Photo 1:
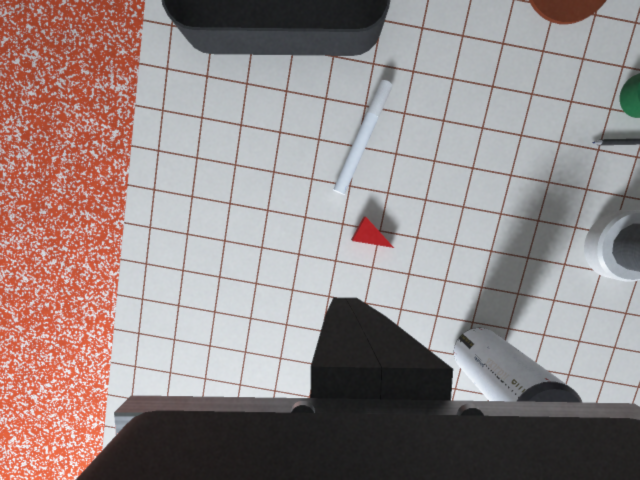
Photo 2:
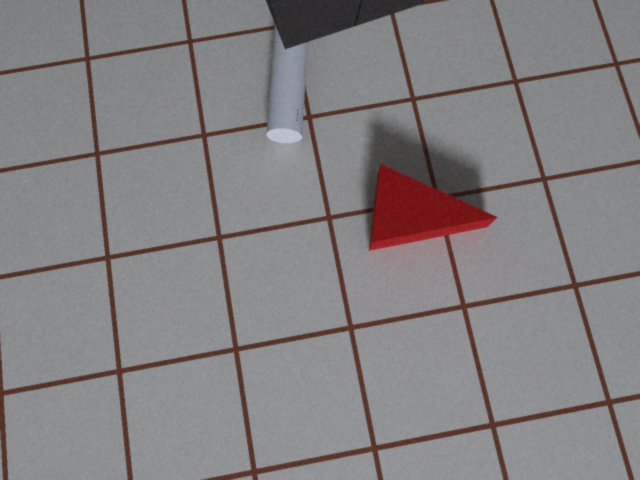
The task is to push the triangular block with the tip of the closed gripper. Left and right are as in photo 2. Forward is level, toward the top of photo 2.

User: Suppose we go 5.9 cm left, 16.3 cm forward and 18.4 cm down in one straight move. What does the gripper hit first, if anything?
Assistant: Nothing
